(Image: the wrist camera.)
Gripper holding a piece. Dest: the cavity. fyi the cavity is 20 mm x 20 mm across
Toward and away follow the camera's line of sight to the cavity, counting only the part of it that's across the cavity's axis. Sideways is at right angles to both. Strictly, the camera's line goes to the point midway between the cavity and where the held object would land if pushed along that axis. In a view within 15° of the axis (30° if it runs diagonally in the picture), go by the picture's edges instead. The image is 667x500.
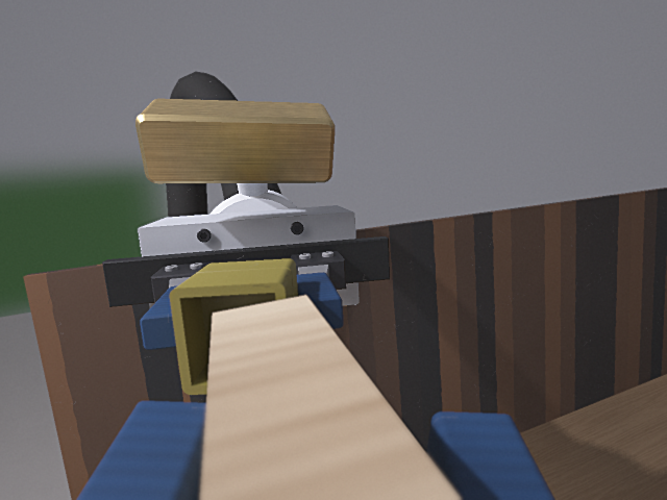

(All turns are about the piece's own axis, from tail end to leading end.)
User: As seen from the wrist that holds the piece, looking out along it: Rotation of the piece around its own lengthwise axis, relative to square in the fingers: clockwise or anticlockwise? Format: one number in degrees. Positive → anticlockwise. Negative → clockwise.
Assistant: +9
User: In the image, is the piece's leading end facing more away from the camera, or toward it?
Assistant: Away
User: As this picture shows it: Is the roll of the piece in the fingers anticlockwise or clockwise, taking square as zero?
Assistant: Anticlockwise
